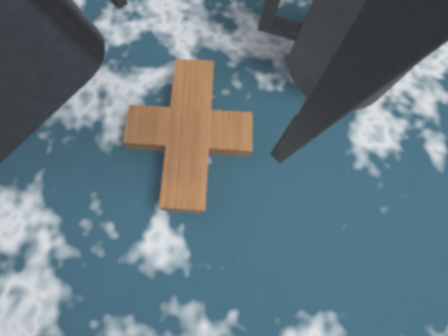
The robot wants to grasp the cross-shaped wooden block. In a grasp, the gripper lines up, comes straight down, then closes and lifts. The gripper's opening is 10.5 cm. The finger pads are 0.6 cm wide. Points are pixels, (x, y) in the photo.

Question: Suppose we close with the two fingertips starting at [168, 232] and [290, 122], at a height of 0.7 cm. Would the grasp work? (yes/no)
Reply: no
